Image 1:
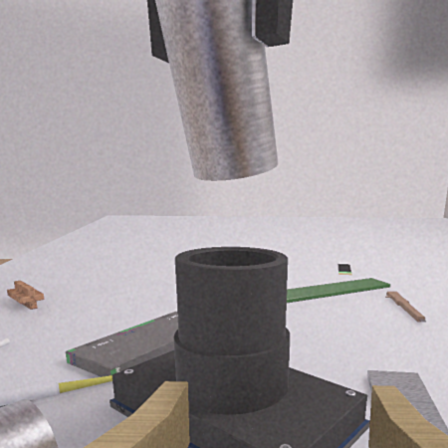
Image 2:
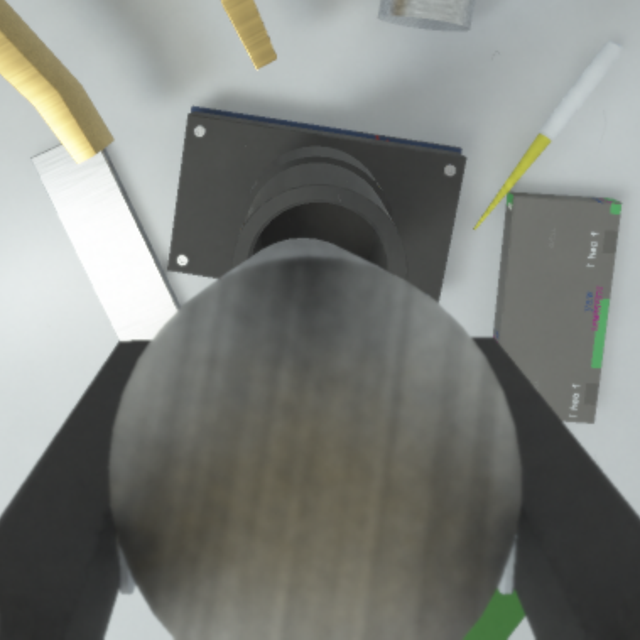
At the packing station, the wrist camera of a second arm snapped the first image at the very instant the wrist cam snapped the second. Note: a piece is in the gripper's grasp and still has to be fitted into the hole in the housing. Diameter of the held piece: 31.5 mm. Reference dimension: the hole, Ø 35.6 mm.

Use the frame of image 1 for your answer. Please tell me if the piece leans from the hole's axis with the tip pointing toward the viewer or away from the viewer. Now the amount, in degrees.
away, 13°

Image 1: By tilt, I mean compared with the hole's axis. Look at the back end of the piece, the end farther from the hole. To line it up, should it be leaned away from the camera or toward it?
Away

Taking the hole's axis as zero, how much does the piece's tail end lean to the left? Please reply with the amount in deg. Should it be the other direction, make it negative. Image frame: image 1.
9

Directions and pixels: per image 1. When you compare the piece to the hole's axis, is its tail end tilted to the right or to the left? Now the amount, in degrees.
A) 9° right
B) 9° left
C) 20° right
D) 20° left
B

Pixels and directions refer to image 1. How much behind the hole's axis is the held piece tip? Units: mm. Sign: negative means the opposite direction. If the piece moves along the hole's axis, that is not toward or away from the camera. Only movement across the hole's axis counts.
-4.1

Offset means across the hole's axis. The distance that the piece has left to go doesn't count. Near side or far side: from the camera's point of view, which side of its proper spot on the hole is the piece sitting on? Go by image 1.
Near side
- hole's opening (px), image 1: [232, 256]
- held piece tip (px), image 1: [236, 168]
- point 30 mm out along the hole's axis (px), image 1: [231, 178]
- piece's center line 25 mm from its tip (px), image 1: [223, 94]
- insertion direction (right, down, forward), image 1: [-0.02, 0.95, 0.31]
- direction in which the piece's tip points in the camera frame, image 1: [0.12, 0.85, 0.51]
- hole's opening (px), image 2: [319, 271]
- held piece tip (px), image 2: [303, 319]
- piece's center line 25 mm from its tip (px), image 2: [305, 347]
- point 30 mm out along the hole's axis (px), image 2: [322, 323]
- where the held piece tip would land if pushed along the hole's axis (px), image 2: [304, 261]
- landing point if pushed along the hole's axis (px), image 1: [236, 258]

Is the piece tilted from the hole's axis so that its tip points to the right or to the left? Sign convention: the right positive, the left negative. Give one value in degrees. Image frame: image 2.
-1
